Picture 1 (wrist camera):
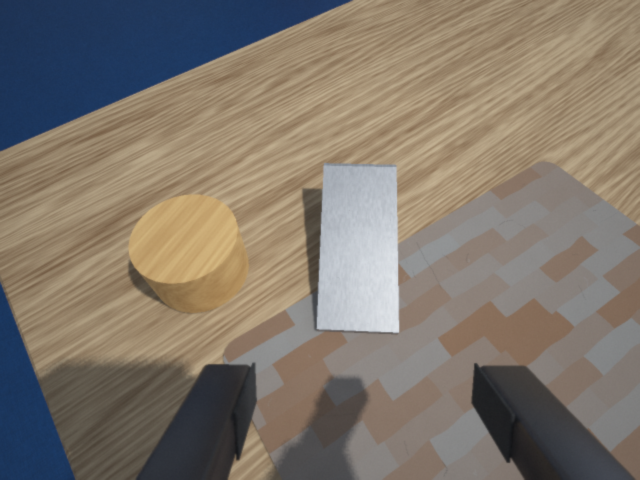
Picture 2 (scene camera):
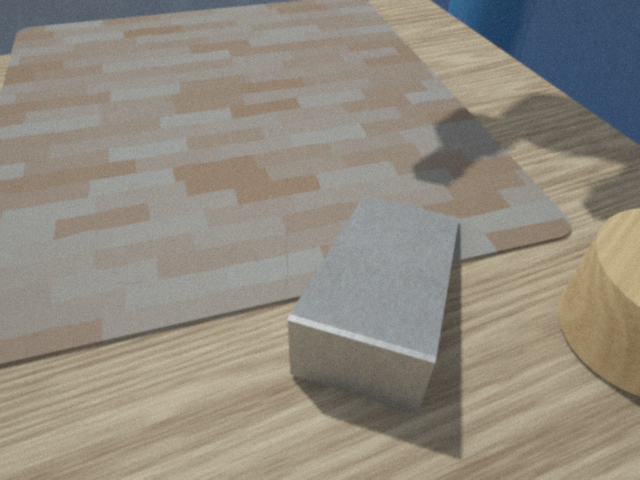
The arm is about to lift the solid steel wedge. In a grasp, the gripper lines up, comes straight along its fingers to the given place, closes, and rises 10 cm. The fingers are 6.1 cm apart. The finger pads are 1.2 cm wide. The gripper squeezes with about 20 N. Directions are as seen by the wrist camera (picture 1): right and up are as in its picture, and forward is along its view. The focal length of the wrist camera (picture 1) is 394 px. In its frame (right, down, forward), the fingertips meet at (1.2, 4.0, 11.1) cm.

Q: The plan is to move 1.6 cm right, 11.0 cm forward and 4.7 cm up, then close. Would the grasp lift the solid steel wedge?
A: Yes

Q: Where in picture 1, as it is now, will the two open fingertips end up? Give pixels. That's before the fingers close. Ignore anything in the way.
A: (316, 228) and (425, 228)

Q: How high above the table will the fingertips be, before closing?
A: 1.9 cm

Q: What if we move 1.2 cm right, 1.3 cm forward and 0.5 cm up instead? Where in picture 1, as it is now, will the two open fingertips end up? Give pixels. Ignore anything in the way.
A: (300, 352) and (495, 352)

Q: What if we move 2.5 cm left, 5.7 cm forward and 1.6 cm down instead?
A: (220, 371) and (362, 372)

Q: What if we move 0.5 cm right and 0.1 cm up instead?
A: (272, 380) and (488, 381)

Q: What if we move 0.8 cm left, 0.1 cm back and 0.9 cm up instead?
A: (228, 352) and (446, 353)

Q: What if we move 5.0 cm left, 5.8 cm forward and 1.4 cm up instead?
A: (161, 300) and (302, 300)

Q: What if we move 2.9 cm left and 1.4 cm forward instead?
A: (173, 365) and (364, 366)

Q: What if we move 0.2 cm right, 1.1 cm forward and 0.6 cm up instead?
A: (267, 350) and (463, 350)
